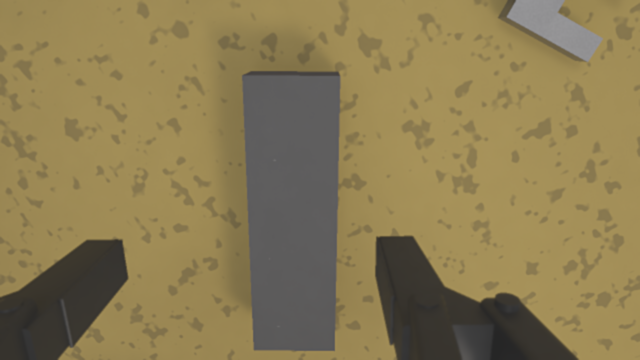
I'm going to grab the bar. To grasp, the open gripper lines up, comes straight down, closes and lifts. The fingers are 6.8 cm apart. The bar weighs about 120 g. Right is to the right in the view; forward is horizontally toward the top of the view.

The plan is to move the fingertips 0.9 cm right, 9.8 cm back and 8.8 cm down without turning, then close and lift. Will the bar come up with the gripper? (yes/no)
no

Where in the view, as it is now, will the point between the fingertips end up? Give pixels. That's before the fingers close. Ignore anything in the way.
(303, 350)

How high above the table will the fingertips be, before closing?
1.2 cm
